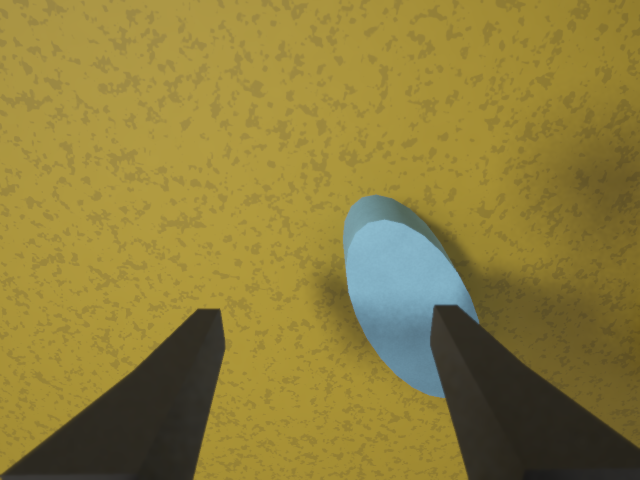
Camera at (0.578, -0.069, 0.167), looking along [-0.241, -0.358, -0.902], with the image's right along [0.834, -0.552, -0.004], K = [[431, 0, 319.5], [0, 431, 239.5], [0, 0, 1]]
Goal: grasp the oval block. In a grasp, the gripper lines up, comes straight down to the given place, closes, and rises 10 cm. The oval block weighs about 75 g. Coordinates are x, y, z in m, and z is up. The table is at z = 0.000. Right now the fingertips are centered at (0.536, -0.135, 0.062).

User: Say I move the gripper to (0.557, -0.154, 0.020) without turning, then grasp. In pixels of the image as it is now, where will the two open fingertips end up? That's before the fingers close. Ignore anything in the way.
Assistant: (317, 268) and (477, 266)

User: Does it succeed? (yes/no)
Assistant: yes
